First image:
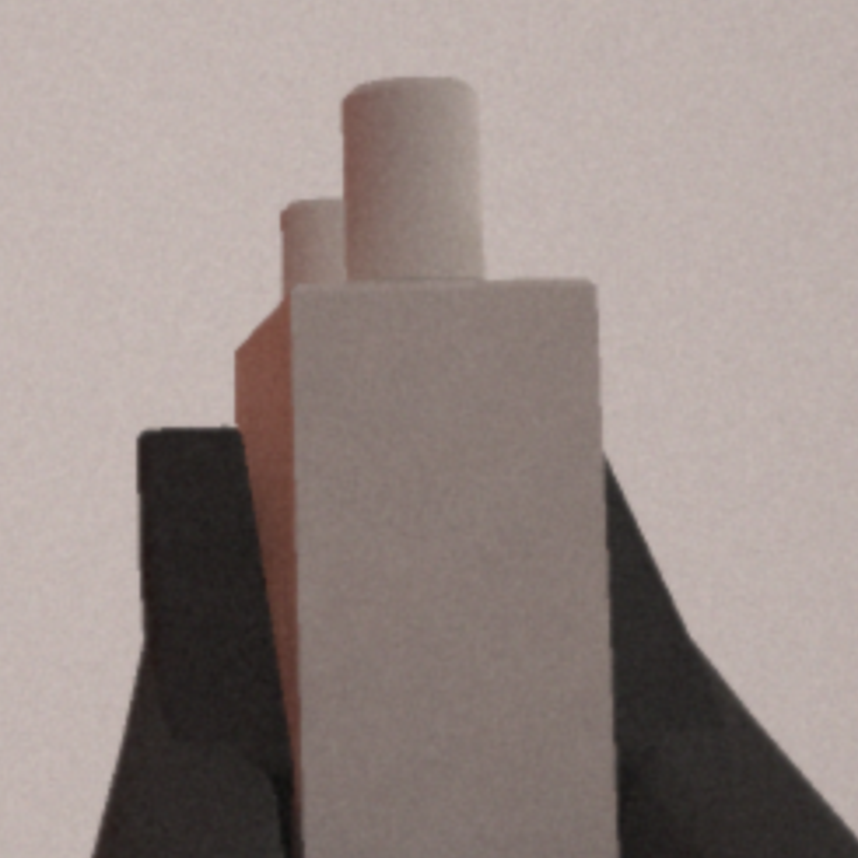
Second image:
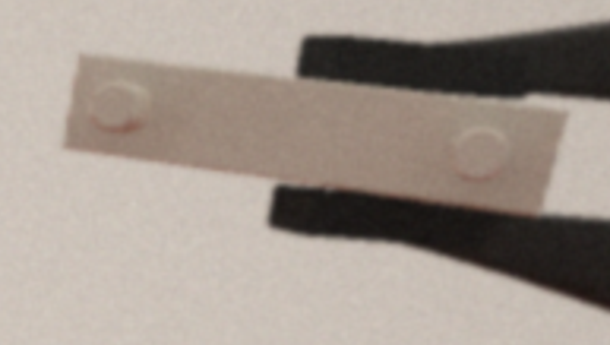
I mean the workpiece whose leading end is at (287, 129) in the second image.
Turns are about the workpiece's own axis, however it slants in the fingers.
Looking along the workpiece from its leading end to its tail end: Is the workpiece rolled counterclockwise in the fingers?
no
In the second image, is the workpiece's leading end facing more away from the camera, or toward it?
toward
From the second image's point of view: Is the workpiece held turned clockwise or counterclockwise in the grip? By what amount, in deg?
2.0 degrees clockwise
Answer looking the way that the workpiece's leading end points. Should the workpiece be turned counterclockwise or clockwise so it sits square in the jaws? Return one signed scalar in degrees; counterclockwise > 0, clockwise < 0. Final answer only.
-2.0
